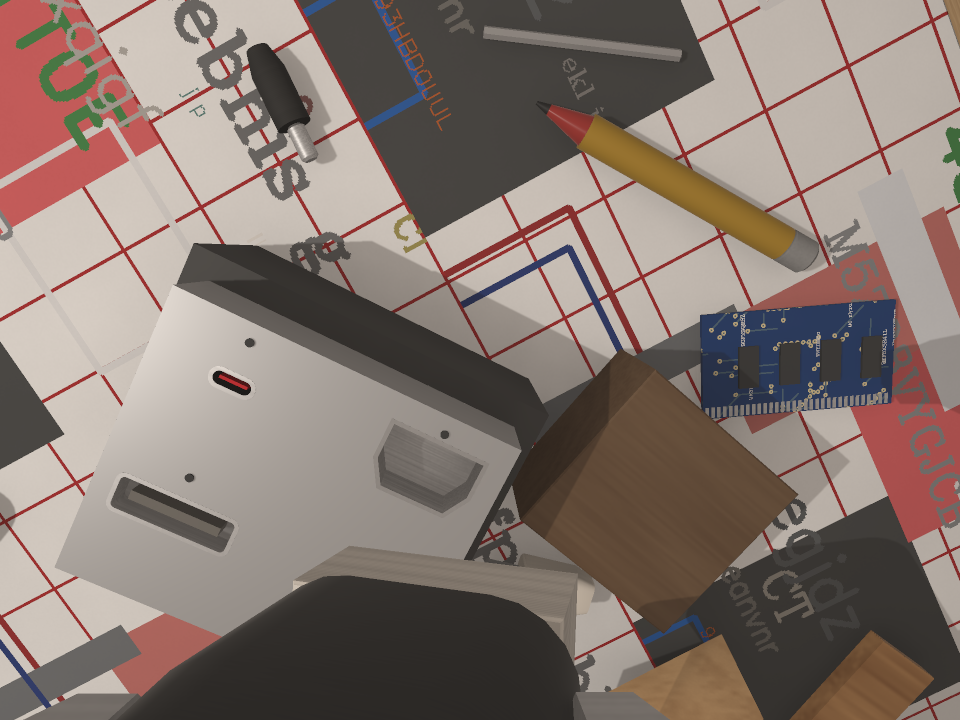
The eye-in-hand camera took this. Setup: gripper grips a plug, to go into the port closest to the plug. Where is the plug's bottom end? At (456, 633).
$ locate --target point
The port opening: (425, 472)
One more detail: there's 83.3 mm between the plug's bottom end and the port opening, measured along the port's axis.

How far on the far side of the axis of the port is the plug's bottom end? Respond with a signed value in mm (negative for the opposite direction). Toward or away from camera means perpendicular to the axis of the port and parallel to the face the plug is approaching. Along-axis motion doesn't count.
-15.5

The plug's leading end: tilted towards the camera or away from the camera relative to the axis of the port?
Away

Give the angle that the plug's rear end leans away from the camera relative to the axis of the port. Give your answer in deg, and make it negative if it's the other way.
-8.9

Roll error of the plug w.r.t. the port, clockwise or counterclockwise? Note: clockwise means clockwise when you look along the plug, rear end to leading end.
Counterclockwise

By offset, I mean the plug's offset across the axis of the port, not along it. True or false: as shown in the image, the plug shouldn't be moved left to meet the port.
False

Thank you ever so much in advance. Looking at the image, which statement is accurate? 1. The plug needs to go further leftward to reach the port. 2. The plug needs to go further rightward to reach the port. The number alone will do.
1

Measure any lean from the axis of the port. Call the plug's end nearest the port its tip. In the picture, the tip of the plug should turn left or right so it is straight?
left
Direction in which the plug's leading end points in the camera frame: [0.25, 0.01, 0.97]
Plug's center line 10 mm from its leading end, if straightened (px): (455, 711)
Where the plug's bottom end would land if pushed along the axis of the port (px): (458, 410)
